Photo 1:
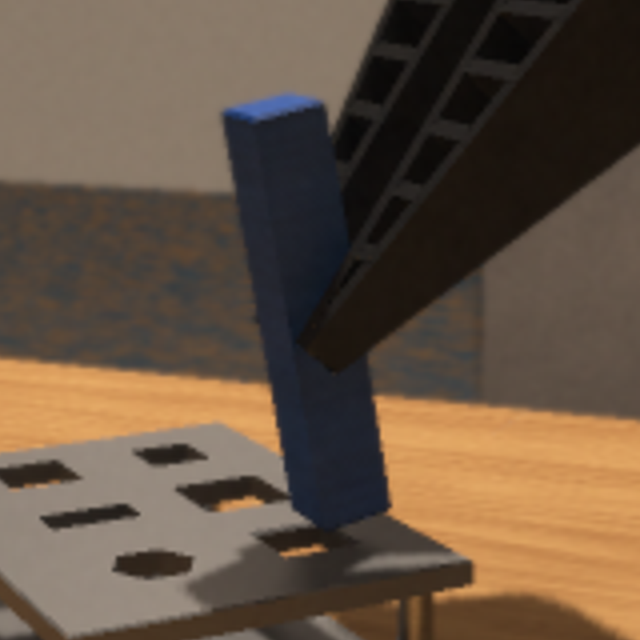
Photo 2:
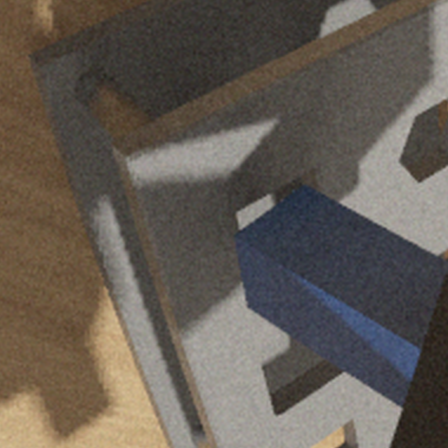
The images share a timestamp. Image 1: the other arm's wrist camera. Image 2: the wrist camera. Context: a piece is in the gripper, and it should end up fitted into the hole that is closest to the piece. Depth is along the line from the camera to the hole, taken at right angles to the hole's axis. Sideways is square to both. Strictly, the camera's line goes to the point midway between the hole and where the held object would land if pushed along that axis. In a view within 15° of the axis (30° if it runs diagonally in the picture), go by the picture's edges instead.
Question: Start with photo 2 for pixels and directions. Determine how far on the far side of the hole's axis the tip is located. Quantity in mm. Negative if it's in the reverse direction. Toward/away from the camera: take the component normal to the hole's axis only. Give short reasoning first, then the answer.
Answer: Photo 2: tip at (271, 243), hole at (285, 228)
Photo 1: tip at (341, 512), hole at (304, 537)
Let g be the gap along the axis, d the offset away from photo 2's camera, and s the offset downward in photo 2
s ≈ 2.2 mm
In photo 2 it looks 0.0 mm out along the axis: 0.76 g + 0.65 d - 0.01 s = 0.0
In photo 1 it looks 5.1 mm across the axis (right is positive): -0.82 d + 0.58 s = 5.1
Solving: g = 4.0 mm, d = -4.7 mm
Final answer: -4.7
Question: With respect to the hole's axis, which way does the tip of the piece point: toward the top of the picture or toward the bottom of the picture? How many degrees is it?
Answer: 9° down
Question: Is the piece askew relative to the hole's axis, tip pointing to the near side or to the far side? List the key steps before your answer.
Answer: If it were straight, the piece would be seen about 49° from end-on
It's seen about 55° from end-on
Its rear end leans 55 - 49 = 6° to the far side, so its tip points to the near side
Final answer: Near side
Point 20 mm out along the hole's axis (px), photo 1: (303, 396)
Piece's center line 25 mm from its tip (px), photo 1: (312, 338)
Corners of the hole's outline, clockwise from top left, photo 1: (253, 532), (320, 521), (357, 542), (288, 555)
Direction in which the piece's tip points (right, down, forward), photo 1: [0.17, 0.94, 0.28]
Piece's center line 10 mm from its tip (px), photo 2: (342, 286)
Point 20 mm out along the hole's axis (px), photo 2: (402, 328)
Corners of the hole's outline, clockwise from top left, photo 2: (238, 215), (317, 170), (327, 239), (254, 284)
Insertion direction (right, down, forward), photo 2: [-0.68, -0.43, 0.60]
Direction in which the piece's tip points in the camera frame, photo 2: [-0.80, -0.36, 0.49]
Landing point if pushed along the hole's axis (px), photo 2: (251, 225)
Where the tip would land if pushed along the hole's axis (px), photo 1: (341, 539)
